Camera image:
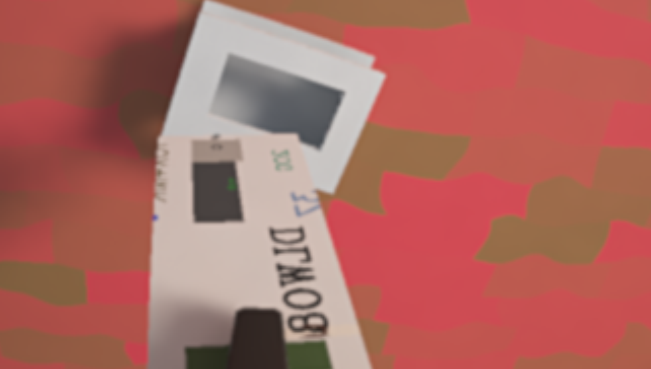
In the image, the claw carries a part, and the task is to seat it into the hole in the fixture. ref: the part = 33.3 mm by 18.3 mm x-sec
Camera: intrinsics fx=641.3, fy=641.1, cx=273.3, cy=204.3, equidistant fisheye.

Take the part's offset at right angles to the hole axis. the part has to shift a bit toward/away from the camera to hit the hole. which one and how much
toward, 6.7 mm
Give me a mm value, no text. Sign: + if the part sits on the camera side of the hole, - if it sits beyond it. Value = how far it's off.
-6.7
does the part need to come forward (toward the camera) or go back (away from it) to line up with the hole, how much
forward, 6.7 mm
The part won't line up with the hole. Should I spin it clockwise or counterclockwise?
Spin it 17° clockwise.
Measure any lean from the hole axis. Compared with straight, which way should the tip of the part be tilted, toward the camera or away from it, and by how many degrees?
Away from the camera, 5°
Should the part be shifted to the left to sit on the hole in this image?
No
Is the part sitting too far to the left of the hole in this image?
Yes
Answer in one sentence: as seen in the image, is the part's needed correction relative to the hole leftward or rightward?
Its needed correction is rightward.
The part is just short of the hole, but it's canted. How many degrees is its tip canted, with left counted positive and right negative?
+5°
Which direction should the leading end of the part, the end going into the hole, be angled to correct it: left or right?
right
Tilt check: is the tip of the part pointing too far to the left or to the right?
left
